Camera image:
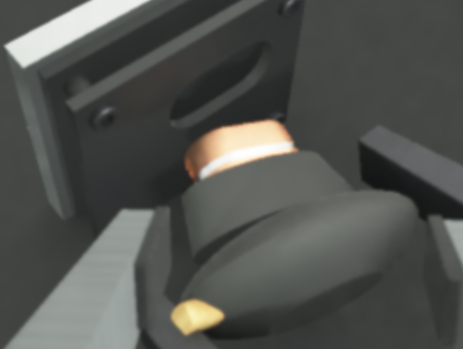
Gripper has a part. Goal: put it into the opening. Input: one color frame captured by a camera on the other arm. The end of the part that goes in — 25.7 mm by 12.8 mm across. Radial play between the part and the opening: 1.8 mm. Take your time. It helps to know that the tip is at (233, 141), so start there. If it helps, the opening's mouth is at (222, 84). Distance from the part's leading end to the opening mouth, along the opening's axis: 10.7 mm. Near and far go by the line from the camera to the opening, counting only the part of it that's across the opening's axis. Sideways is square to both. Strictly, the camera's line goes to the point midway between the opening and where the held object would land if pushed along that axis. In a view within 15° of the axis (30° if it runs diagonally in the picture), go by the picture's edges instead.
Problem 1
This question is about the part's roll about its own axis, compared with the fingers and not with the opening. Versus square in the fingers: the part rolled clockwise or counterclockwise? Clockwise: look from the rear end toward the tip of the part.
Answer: Clockwise

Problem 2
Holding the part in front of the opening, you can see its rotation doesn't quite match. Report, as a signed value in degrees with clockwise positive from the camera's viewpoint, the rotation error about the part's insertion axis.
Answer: +23 degrees

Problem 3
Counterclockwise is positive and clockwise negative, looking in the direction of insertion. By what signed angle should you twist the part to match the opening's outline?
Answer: +23°

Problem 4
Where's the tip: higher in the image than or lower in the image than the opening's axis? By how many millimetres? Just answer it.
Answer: Lower, 7.2 mm

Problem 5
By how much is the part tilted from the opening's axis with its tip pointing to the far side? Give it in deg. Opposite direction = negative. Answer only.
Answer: 1

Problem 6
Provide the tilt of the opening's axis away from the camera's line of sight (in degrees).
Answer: 62 degrees

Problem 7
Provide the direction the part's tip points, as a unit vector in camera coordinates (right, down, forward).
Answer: [-0.46, -0.78, 0.43]

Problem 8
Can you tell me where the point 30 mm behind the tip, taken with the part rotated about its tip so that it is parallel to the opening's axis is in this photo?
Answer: (330, 239)

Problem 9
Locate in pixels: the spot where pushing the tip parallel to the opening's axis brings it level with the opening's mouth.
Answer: (202, 110)
